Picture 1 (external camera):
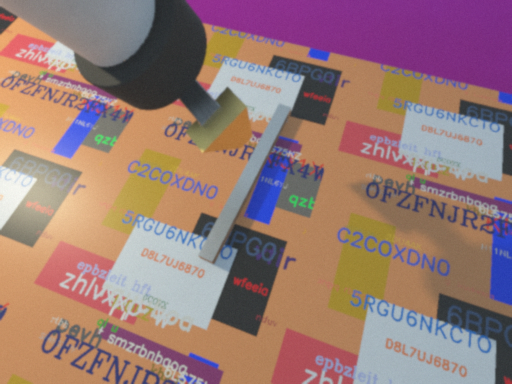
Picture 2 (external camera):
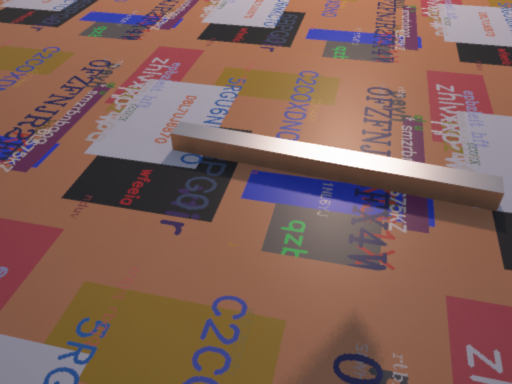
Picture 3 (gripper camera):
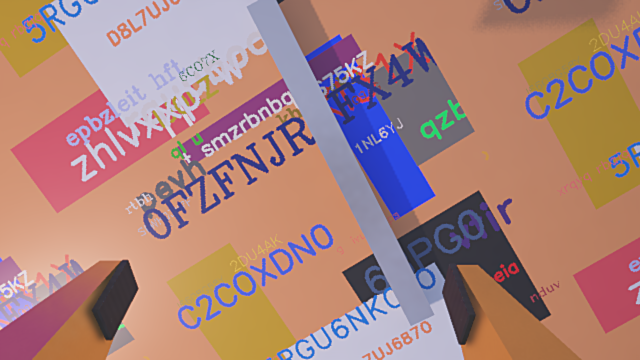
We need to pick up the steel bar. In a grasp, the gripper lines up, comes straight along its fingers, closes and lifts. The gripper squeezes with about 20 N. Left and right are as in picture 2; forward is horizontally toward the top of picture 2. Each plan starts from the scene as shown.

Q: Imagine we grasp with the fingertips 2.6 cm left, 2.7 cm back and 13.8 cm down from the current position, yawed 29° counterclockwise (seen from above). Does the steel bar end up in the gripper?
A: Yes

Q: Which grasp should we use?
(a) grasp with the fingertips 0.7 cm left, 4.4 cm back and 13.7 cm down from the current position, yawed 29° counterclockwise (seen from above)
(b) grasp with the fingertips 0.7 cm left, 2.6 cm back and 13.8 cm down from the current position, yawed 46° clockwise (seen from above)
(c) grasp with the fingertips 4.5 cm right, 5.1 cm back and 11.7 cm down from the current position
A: (a)

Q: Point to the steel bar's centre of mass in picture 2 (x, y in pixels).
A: [324, 162]

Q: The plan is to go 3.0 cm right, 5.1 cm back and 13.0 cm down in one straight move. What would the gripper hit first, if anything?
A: Nothing

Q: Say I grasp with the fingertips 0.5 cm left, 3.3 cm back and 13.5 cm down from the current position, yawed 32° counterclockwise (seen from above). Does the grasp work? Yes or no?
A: Yes

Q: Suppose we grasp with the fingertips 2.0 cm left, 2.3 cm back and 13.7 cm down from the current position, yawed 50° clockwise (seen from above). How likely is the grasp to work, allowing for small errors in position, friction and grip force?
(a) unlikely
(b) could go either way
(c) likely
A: a

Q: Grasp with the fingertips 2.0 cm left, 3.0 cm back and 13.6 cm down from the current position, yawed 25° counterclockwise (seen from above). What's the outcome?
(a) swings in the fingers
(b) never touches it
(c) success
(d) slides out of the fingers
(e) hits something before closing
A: c

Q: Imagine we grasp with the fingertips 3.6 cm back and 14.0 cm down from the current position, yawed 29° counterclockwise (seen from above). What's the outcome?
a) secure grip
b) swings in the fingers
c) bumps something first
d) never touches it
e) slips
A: a

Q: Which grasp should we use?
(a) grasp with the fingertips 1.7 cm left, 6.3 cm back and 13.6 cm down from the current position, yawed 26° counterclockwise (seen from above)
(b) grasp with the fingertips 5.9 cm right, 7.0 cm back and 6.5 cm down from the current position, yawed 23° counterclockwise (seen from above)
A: (a)
